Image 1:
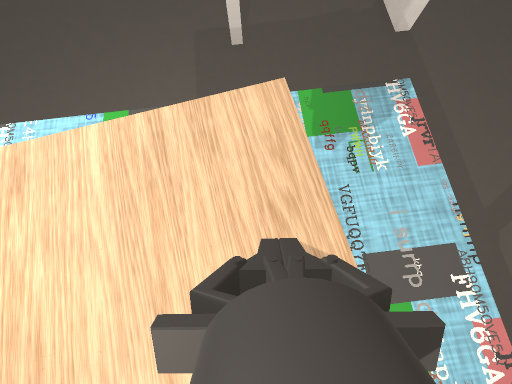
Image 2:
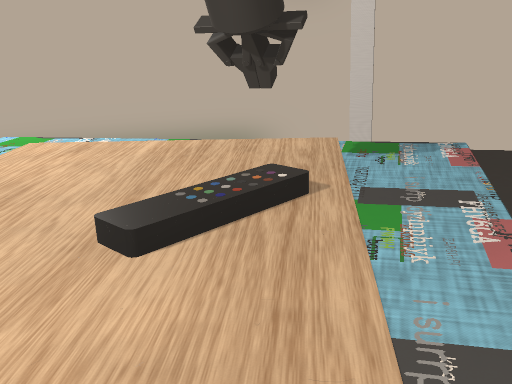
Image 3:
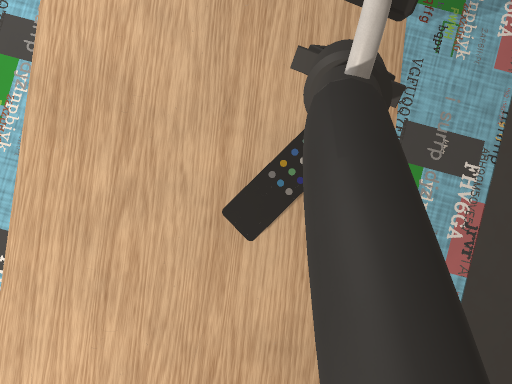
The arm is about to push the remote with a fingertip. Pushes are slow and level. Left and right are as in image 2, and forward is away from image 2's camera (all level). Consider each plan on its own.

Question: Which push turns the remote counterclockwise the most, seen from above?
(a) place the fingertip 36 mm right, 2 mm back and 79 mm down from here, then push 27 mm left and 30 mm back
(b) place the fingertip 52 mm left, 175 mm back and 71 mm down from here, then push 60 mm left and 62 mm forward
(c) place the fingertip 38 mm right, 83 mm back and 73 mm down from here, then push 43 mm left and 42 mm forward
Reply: (c)

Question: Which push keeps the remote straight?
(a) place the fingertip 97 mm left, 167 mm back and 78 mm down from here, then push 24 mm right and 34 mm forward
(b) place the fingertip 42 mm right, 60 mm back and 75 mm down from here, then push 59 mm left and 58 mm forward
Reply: (a)

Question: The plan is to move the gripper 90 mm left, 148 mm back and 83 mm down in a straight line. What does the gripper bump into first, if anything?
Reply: The remote

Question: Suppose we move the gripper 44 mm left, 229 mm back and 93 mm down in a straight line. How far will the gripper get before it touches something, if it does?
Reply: About 217 mm

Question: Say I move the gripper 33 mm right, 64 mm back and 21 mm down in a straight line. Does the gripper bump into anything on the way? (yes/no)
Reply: no

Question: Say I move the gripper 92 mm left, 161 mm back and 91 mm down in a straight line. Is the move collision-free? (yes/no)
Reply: no
